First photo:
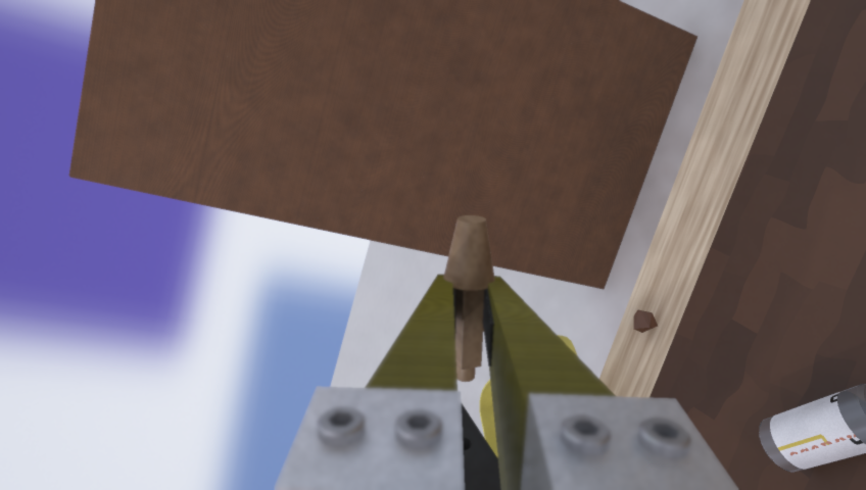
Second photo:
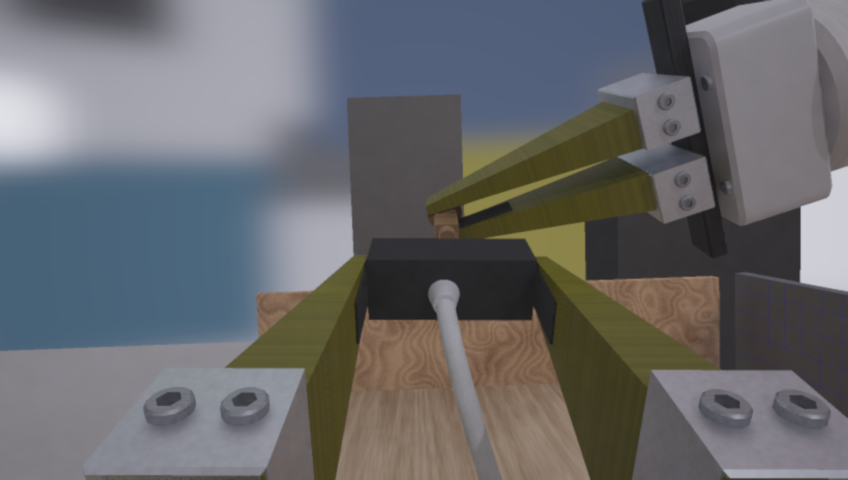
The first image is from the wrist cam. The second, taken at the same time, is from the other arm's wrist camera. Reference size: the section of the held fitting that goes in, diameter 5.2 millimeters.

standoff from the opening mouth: 22.9 mm
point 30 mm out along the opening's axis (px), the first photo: (465, 347)
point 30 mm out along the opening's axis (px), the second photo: (439, 233)
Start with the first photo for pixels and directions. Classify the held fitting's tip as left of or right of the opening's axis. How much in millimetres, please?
right, 0.1 mm
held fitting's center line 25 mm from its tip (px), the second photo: (444, 215)
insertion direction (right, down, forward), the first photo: [-0.02, 0.95, 0.31]
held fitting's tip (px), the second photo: (447, 238)
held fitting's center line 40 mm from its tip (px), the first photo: (471, 229)
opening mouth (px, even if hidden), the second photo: (441, 268)
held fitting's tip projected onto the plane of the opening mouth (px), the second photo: (450, 265)
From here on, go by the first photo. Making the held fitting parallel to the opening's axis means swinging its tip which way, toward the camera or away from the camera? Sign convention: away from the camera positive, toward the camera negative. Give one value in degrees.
0.0
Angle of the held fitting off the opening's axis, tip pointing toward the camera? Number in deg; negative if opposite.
0.0
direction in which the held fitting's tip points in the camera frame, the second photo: [0.00, 0.34, -0.94]
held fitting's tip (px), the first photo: (465, 376)
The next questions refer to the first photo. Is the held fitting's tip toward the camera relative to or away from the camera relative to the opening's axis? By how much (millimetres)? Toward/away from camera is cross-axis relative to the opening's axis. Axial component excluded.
toward, 2.6 mm
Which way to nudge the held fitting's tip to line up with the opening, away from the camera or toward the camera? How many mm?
away, 2.6 mm
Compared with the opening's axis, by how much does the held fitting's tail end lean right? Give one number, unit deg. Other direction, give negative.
-0.1
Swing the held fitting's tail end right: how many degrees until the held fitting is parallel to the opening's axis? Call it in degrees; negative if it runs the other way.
+0.1
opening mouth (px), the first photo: (461, 443)
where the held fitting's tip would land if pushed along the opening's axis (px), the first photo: (461, 449)
